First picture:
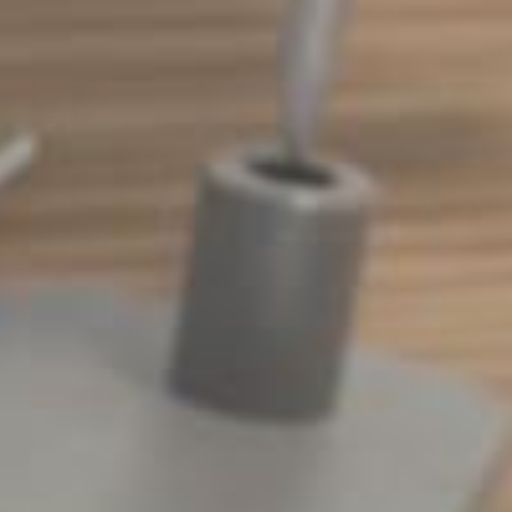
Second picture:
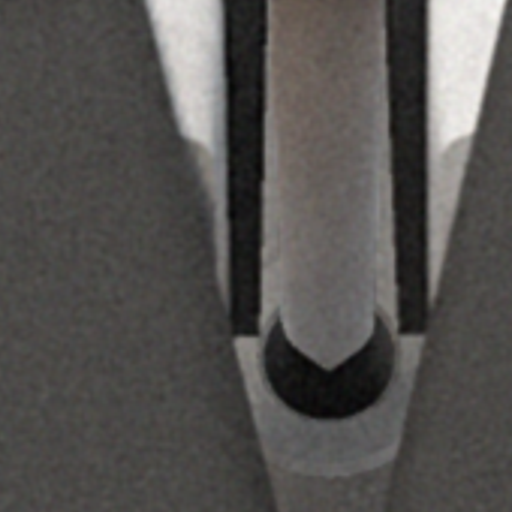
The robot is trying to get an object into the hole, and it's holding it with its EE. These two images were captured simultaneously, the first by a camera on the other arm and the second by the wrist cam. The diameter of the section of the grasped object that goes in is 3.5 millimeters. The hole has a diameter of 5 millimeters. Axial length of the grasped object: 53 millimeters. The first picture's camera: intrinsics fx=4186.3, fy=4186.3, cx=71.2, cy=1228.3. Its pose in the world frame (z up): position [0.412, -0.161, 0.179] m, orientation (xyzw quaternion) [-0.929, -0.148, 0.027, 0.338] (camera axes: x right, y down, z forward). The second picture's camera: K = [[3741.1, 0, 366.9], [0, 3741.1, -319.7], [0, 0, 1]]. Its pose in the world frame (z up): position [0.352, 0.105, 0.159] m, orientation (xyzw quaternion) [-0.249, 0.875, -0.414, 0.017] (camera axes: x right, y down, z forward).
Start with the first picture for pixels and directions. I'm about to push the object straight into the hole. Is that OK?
Yes. It's lined up and straight, so guide it straight in.
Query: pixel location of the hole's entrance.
(291, 171)
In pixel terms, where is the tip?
(290, 165)
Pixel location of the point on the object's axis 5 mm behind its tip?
(307, 70)
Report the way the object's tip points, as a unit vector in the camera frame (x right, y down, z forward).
[-0.15, 0.85, 0.50]
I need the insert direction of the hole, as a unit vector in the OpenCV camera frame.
[-0.15, 0.85, 0.50]
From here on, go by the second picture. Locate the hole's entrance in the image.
(329, 354)
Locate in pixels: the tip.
(329, 363)
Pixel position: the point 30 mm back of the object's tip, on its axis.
(326, 32)
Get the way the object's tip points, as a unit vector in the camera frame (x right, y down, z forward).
[-0.01, 0.50, 0.87]
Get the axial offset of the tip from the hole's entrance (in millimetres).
0.2 mm
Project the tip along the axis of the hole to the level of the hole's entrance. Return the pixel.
(329, 364)
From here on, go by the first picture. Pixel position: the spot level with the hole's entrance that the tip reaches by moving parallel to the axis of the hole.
(289, 168)
